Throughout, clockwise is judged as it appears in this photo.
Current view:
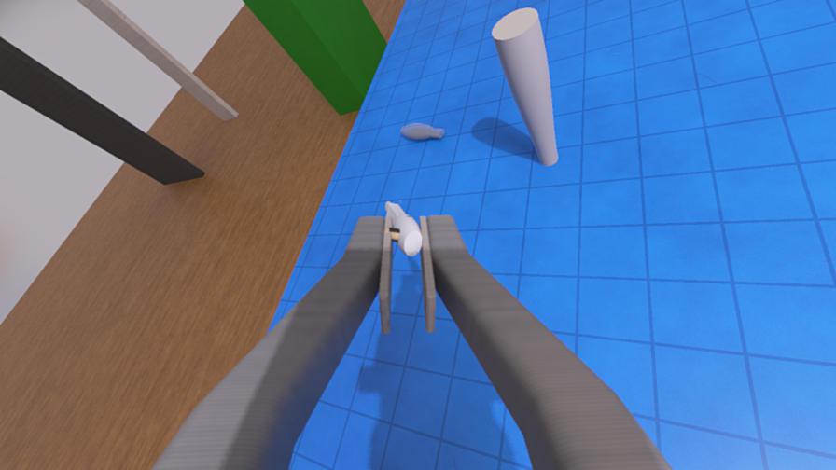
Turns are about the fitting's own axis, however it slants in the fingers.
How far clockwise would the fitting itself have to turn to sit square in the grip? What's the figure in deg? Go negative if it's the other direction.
-13
